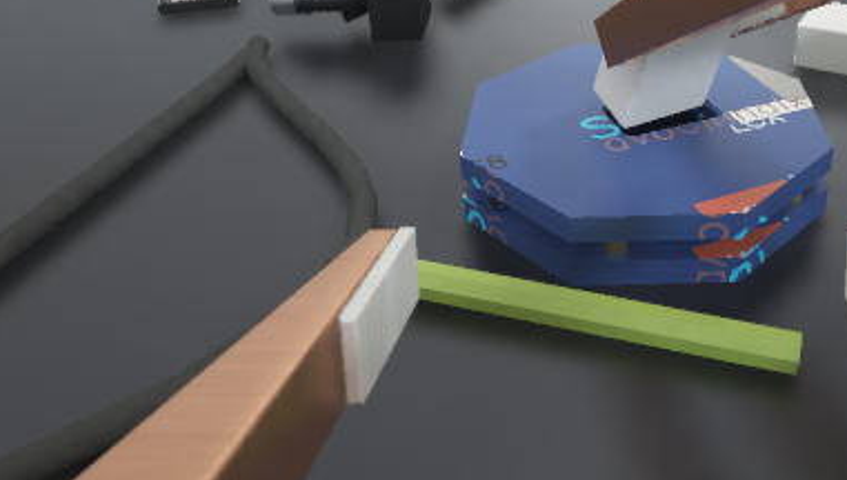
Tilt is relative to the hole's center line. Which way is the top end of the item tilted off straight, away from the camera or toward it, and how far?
Toward the camera, 15 degrees

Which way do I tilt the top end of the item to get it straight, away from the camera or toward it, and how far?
Away from the camera, 15 degrees

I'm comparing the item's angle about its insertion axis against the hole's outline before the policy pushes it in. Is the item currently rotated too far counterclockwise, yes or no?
Yes.

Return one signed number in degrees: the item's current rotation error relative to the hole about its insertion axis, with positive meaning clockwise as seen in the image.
-10

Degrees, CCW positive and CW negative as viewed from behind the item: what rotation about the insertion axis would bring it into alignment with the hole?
-10°

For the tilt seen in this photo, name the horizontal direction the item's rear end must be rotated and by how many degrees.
Left, 13°

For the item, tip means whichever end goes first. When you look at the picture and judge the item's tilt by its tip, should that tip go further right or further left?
The tip should go further right.

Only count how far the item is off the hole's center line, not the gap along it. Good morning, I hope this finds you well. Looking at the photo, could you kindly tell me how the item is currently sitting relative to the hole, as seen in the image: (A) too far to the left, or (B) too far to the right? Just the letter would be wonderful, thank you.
A

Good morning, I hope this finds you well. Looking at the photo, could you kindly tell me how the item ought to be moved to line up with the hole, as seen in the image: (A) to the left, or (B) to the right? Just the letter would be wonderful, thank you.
B
